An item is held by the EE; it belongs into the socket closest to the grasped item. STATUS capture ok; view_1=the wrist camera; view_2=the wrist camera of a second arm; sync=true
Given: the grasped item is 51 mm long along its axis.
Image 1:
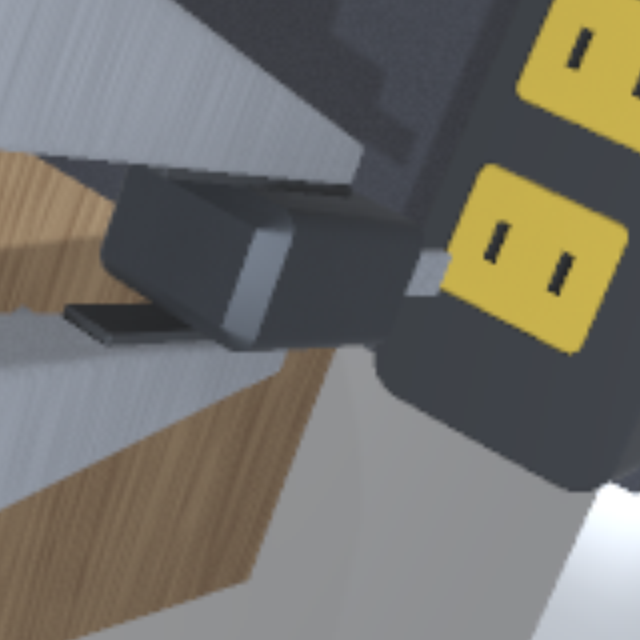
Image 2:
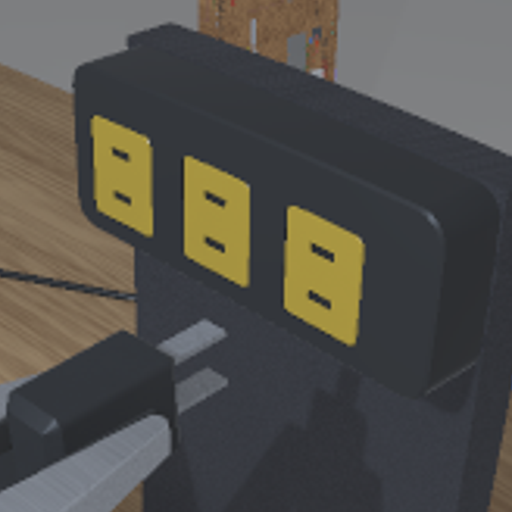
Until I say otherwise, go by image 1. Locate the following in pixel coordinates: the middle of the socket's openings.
x=528, y=257
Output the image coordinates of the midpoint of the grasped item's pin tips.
x=406, y=255
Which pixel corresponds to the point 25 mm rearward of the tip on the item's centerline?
x=307, y=249
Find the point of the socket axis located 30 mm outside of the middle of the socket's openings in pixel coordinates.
x=449, y=255
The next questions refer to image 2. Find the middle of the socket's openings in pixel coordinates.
x=321, y=276
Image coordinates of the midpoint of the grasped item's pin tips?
x=217, y=351
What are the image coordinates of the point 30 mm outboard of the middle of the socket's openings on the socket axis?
x=226, y=323
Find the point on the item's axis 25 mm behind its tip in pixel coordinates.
x=129, y=402
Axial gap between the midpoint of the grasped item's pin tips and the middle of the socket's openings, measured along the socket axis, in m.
0.035 m
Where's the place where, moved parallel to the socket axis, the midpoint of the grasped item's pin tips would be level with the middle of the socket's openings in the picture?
x=326, y=295
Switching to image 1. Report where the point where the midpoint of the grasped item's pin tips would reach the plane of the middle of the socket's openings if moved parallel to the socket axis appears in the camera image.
x=502, y=257
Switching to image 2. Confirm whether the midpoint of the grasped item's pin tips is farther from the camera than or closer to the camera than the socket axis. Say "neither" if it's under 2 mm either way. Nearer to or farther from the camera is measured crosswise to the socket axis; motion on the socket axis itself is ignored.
neither
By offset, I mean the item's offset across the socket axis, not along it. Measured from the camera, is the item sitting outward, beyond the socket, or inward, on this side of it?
Outward
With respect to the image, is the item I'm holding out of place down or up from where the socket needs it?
down
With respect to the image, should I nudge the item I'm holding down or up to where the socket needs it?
up
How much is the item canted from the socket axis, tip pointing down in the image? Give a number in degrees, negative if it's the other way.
-2.1
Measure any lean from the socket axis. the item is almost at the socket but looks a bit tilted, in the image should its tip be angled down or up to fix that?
its tip should be angled down.
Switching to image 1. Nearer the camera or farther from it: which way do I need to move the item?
Nearer the camera.
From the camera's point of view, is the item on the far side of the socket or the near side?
The far side
